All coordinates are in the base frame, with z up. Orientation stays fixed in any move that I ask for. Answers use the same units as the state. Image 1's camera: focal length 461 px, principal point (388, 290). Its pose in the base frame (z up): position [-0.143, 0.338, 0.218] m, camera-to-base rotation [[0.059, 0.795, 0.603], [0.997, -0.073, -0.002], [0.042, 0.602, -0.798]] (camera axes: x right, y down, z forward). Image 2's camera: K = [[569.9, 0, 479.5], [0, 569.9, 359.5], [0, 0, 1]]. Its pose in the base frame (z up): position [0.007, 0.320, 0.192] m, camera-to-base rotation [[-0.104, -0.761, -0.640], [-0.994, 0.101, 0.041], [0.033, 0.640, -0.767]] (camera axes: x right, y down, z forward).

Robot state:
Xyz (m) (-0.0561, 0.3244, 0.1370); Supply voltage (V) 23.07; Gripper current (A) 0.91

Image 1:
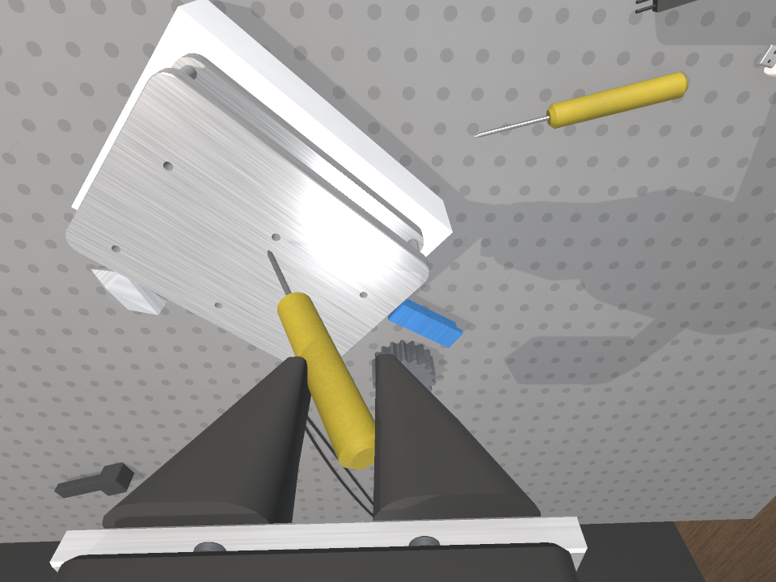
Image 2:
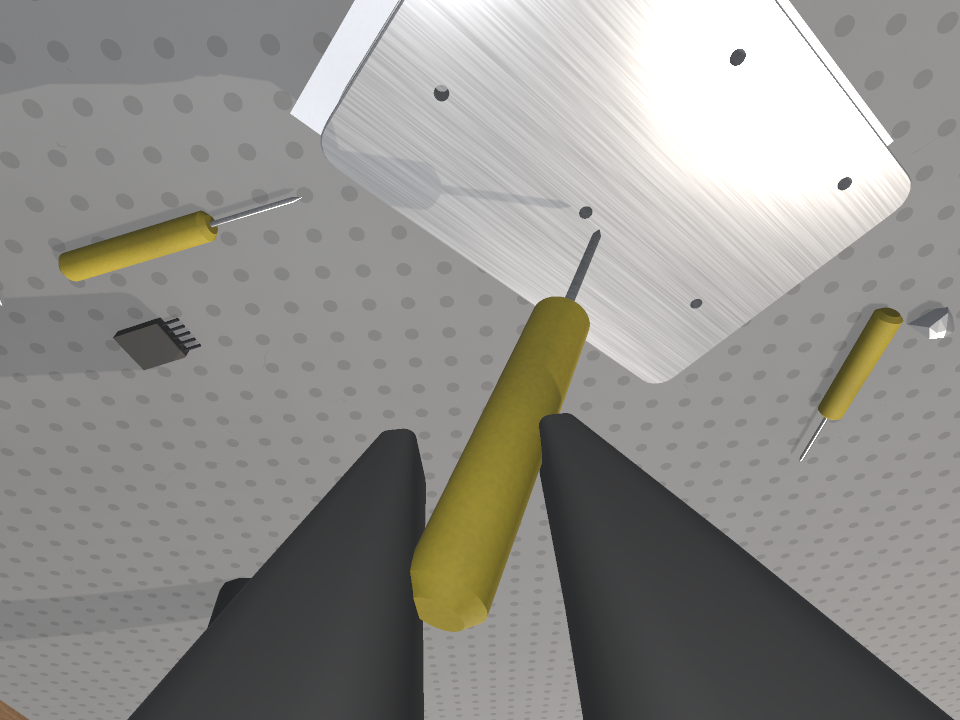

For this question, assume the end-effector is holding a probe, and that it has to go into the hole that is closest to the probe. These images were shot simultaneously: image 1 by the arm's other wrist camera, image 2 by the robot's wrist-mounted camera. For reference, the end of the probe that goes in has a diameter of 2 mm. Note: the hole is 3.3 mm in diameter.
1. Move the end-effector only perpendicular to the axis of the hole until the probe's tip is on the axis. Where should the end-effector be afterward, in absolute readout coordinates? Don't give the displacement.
(-0.0560, 0.3258, 0.1370)
